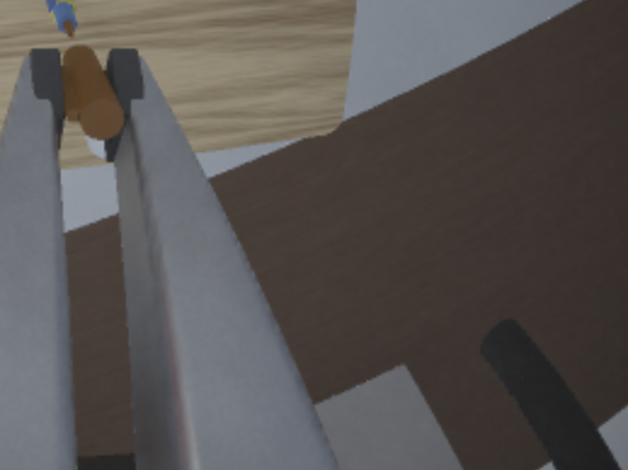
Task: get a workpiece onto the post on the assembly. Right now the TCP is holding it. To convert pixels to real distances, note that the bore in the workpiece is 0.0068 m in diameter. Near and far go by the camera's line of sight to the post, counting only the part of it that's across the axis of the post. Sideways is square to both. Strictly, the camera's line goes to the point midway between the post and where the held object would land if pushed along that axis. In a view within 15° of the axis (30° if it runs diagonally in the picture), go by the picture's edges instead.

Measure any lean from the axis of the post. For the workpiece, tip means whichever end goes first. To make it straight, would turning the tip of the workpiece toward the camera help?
Yes
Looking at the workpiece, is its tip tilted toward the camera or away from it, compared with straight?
away
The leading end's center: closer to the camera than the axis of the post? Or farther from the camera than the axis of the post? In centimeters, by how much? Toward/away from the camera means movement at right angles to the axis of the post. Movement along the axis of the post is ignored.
0.18 cm farther
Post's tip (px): (71, 34)
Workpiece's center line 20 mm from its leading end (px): (90, 90)
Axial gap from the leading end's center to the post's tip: 1.38 cm
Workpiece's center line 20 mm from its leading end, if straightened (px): (91, 96)
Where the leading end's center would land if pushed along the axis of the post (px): (72, 40)
